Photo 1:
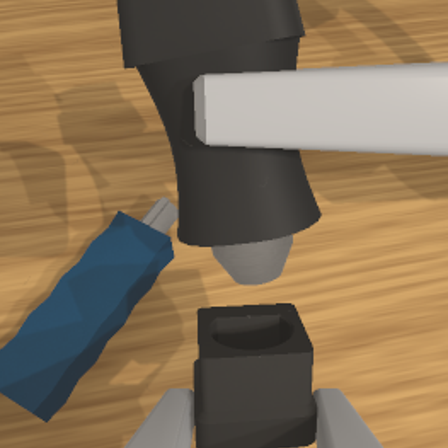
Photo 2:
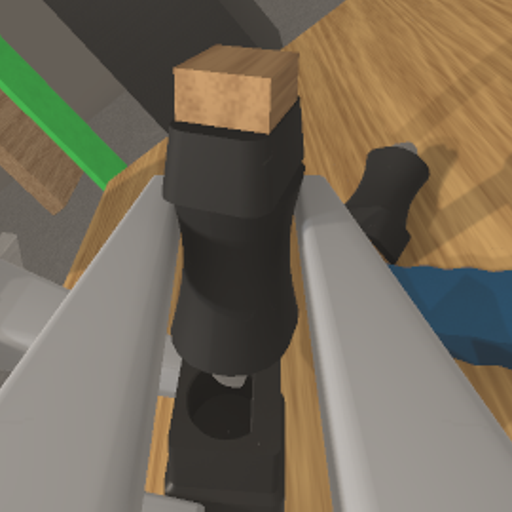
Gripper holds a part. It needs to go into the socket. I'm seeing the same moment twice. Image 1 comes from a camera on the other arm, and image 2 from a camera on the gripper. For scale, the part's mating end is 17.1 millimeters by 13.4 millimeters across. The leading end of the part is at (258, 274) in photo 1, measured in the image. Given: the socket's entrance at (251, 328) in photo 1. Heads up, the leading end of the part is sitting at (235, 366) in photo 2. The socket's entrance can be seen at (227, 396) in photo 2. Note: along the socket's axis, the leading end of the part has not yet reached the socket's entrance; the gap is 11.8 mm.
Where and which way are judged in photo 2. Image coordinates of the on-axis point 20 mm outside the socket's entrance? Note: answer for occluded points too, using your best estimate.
(227, 331)

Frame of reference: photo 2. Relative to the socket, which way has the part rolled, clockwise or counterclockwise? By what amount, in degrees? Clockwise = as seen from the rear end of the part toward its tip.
16° clockwise

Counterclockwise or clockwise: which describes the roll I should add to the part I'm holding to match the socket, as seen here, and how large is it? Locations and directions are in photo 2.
Counterclockwise, 16°.

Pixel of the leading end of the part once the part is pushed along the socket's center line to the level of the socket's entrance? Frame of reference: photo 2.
(235, 404)

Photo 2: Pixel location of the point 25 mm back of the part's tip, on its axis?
(237, 261)

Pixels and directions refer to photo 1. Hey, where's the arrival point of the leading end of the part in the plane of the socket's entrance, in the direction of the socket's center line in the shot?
(257, 323)

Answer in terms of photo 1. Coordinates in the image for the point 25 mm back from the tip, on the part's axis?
(237, 159)

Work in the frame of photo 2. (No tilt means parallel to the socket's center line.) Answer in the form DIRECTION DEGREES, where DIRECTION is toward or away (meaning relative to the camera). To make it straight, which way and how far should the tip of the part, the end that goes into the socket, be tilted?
away 10

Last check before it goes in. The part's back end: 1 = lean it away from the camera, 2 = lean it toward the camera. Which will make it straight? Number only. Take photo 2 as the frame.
2

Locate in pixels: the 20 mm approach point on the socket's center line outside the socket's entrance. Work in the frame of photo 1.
(250, 241)

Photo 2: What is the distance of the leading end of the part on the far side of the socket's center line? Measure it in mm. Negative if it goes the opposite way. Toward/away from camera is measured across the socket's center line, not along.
-1.9

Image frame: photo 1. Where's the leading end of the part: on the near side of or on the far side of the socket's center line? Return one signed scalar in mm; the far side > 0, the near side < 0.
2.0

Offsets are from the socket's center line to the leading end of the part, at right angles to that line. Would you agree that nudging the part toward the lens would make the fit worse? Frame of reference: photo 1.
No

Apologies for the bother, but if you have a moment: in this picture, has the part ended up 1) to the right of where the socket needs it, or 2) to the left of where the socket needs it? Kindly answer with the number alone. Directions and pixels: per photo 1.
1

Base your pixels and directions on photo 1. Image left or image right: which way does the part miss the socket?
Image right
